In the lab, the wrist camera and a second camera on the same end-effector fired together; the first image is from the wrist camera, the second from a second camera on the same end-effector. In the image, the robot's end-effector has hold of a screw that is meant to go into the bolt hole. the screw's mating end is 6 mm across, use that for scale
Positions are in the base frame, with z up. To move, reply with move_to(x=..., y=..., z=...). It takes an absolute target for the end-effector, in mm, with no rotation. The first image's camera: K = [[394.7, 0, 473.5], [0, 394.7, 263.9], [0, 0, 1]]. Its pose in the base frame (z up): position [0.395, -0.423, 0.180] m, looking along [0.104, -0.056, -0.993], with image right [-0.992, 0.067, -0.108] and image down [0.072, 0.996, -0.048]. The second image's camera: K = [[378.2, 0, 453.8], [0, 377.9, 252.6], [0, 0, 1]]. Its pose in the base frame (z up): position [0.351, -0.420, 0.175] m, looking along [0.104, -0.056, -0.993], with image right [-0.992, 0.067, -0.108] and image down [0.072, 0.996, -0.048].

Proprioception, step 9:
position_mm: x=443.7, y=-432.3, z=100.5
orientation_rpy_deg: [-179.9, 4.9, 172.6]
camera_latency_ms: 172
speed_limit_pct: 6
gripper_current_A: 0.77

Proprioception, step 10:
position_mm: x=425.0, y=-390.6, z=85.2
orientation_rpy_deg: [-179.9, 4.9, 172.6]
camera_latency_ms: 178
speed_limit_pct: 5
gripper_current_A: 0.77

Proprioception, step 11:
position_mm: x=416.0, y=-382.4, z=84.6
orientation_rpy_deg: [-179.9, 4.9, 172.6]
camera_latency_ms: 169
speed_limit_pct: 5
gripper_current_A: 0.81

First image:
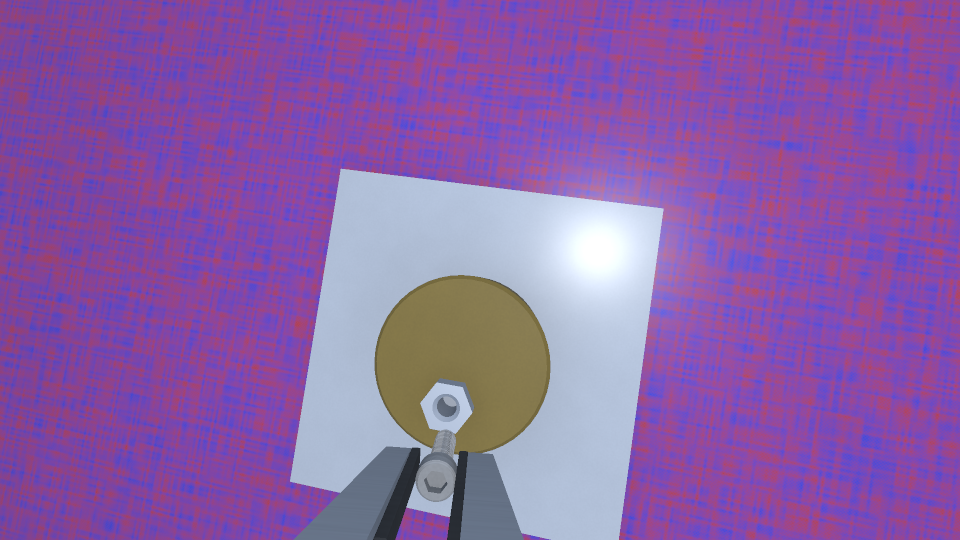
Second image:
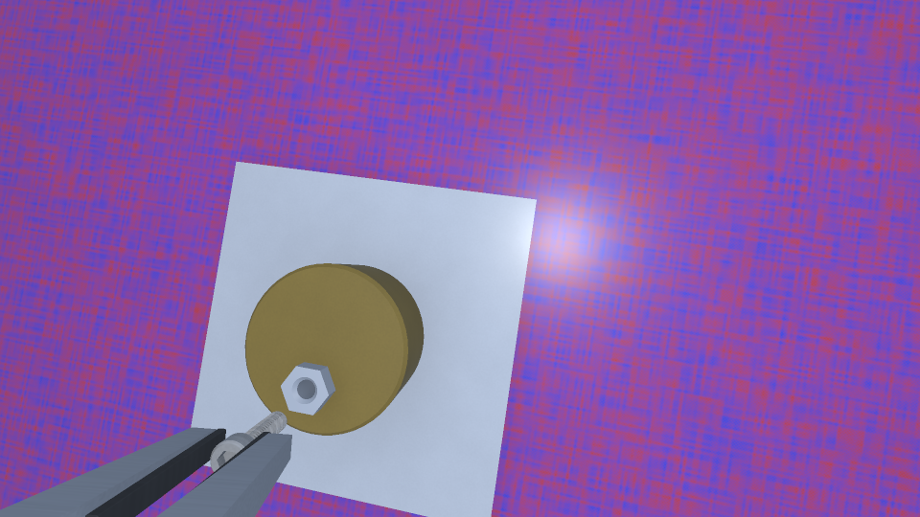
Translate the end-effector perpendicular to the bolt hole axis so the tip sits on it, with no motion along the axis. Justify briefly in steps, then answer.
Now at x=416.0, y=-382.4, z=84.6
Move by x=4.1, y=-1.7, z=0.0
x: 416.0 + 4.1 = 420.1
y: -382.4 - 1.7 = -384.1
z: 84.6 + 0.0 = 84.6
So: move_to(x=420.1, y=-384.1, z=84.6)
